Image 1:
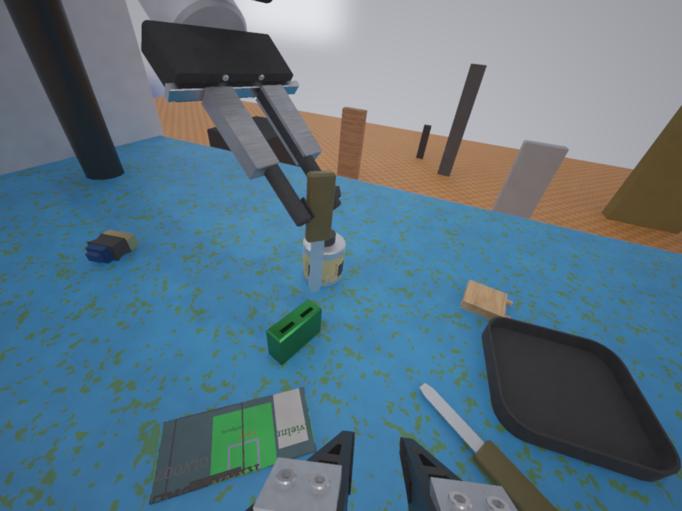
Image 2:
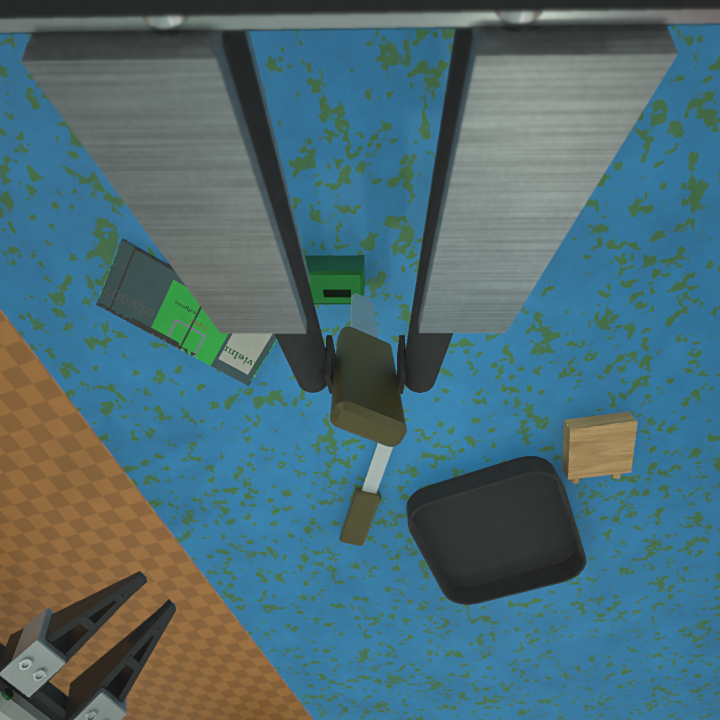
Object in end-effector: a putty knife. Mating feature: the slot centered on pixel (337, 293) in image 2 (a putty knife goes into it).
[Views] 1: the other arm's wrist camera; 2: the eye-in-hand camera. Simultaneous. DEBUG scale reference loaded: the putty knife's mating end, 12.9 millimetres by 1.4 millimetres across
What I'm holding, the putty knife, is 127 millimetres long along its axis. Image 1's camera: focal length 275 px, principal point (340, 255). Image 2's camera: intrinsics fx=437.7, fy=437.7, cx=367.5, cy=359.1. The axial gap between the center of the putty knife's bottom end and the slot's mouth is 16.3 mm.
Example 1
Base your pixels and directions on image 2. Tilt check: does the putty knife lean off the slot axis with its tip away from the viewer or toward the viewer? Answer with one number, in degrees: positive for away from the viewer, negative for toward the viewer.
1
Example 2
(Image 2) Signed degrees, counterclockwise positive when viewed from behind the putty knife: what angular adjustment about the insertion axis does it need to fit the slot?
+26
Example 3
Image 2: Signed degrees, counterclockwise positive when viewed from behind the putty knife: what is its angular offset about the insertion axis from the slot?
-26
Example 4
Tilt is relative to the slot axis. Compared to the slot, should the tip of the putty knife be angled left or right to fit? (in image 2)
Right.
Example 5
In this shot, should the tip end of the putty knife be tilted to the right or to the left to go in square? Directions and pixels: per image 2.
It should be tilted to the right.
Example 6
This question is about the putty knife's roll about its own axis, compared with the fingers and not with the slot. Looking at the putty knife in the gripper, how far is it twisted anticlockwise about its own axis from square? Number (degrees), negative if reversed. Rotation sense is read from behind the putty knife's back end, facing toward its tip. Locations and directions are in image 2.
-26
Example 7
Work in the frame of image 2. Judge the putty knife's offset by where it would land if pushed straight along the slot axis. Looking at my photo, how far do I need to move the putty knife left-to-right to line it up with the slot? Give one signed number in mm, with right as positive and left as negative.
-15 mm
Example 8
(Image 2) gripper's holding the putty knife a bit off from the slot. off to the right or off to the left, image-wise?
to the right
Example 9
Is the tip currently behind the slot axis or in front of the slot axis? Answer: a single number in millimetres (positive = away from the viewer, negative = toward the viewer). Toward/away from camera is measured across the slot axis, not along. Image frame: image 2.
-6
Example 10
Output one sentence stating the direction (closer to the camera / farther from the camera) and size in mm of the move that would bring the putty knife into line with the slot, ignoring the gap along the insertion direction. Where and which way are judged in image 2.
Move it 6 mm farther from the camera.
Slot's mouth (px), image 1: (306, 312)
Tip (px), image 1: (314, 291)
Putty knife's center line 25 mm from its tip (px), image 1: (315, 273)
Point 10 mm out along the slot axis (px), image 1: (306, 305)
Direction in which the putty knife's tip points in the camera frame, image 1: [-0.10, 0.82, 0.57]
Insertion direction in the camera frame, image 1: [-0.09, 0.79, 0.61]
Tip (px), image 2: (362, 296)
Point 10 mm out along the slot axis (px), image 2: (335, 299)
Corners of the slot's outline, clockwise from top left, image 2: (323, 289), (350, 289), (351, 297), (323, 297)
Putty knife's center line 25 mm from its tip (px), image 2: (363, 311)
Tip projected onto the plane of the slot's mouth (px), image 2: (363, 287)
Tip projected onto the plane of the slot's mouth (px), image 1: (314, 302)
